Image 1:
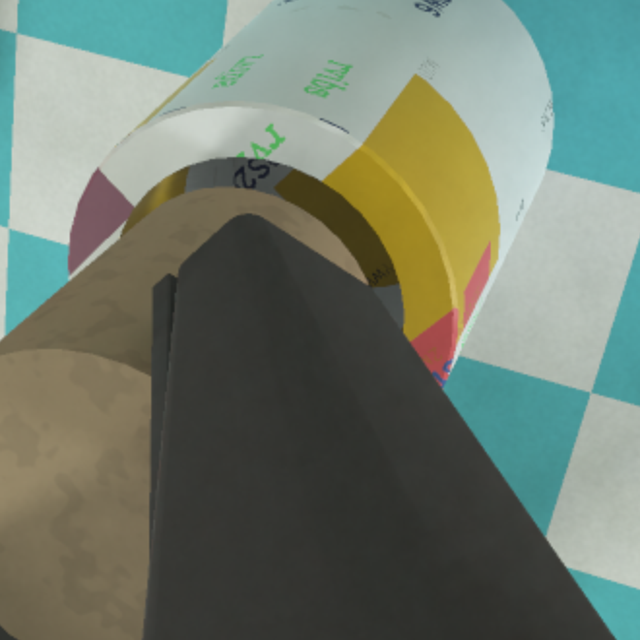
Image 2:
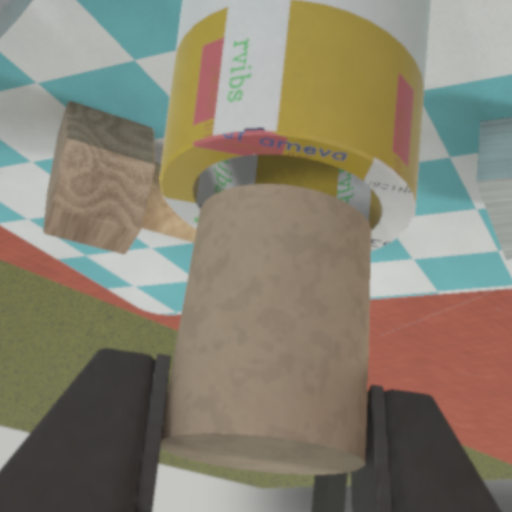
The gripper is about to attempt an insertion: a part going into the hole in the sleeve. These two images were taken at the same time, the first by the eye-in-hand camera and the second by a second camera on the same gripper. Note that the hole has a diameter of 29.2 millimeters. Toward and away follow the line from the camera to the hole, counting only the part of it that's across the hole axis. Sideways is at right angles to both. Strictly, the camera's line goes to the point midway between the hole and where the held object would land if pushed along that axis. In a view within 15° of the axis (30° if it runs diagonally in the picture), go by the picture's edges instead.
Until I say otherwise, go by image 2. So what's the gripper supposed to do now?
It's lined up and straight, so slide it straight in.
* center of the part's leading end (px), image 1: [242, 321]
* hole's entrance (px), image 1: [255, 304]
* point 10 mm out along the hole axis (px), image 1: [220, 352]
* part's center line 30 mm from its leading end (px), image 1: [119, 487]
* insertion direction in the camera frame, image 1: [0.33, -0.56, 0.76]
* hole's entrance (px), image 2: [287, 205]
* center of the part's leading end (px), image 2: [285, 227]
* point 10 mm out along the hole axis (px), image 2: [281, 267]
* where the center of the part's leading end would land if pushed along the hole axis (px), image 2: [288, 205]
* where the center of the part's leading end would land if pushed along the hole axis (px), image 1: [255, 305]
